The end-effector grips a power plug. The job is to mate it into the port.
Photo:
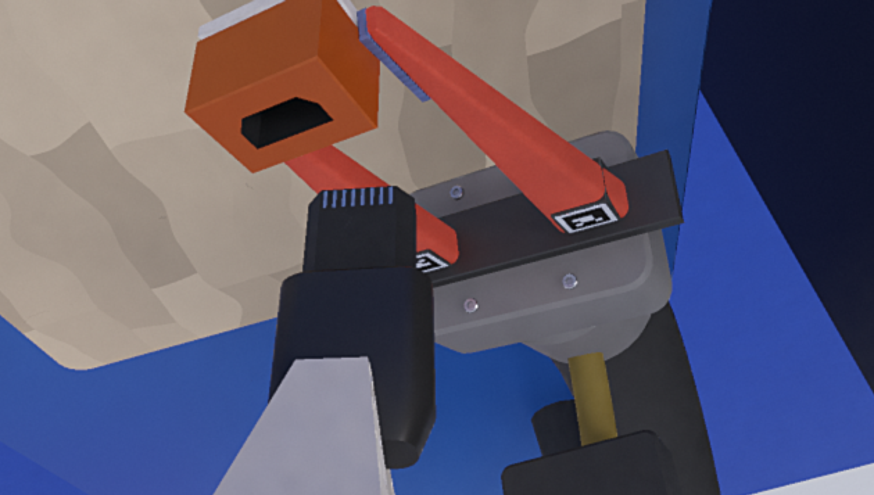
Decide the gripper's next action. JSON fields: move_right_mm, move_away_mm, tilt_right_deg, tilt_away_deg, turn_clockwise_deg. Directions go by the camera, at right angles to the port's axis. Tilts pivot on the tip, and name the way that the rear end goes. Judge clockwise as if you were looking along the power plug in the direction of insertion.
{"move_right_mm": -14.9, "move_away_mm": 12.0, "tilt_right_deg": 0, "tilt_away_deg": 6, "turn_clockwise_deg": -23}
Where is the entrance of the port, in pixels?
(281, 121)
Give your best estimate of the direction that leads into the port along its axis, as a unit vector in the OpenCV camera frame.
[0.01, -0.89, 0.46]
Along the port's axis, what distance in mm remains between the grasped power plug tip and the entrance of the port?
25.6 mm
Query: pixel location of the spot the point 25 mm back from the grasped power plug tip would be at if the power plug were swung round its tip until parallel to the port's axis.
(355, 341)
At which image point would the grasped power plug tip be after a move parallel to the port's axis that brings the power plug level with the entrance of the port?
(367, 84)
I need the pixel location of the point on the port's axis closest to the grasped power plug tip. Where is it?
(269, 236)
